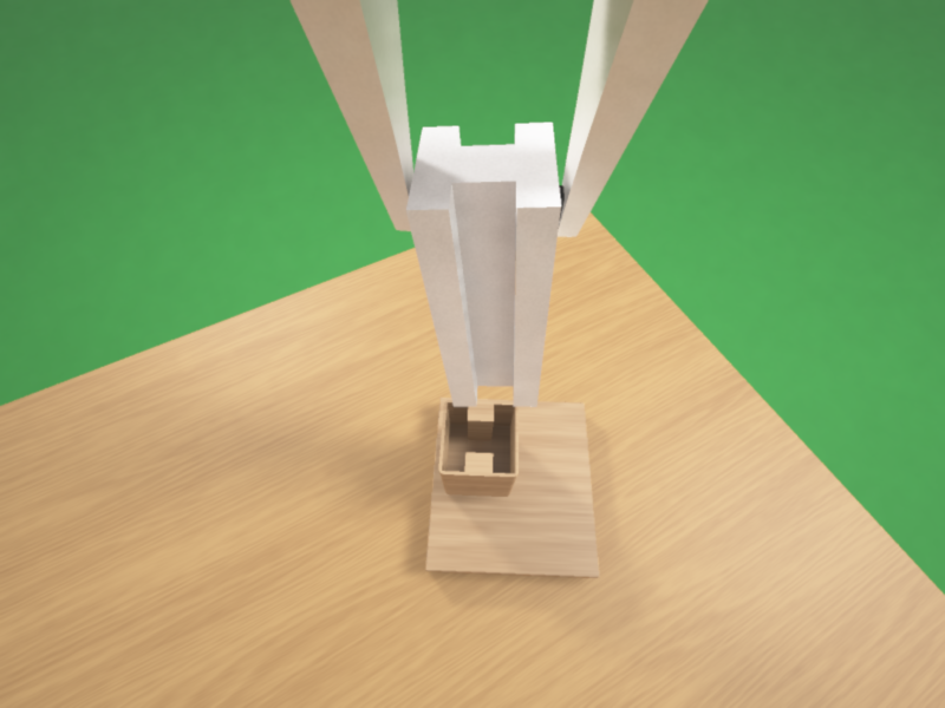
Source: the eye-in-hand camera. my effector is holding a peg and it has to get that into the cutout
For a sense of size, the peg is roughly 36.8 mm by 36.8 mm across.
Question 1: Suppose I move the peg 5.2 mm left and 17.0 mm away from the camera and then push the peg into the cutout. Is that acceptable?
No. That move goes the wrong way. Tilt the peg's top 5 deg right and 4 deg toward the camera, pivoting on its lower end. Move the peg 5.2 mm left and 17.0 mm toward the camera. Then guide it straight in.
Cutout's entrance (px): (479, 436)
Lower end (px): (495, 370)
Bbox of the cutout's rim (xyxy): [441, 402, 515, 473]
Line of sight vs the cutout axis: 18 deg
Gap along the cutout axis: 46.5 mm
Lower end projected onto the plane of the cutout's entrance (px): (491, 408)
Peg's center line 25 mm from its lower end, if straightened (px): (498, 343)
